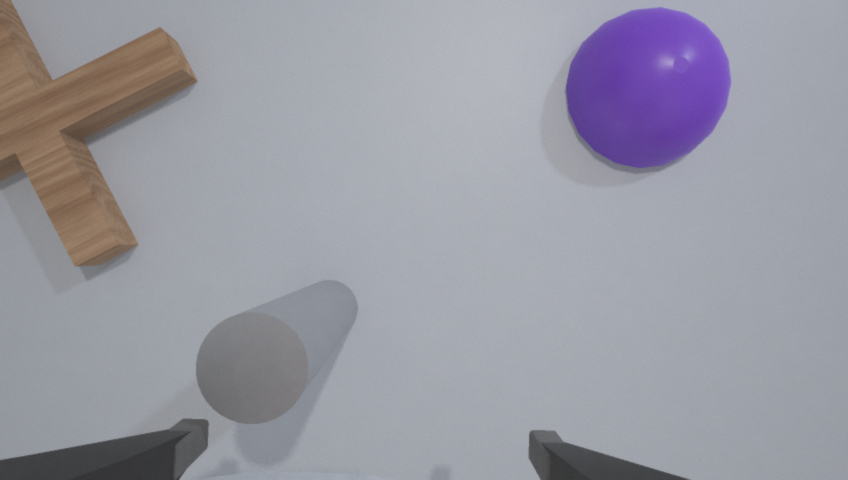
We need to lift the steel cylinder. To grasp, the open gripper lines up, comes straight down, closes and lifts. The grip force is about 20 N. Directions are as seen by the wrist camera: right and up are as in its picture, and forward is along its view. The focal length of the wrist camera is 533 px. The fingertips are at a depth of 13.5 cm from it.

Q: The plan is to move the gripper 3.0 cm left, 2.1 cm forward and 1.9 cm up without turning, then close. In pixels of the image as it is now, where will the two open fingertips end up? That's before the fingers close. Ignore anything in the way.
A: (134, 342) and (412, 352)

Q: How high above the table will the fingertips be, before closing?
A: 8.4 cm

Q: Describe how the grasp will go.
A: It's held firmly, and lifts cleanly.

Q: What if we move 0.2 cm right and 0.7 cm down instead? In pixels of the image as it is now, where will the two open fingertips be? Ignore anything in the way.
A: (216, 461) and (536, 471)

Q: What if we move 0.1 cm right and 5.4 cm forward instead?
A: (274, 378) and (502, 386)
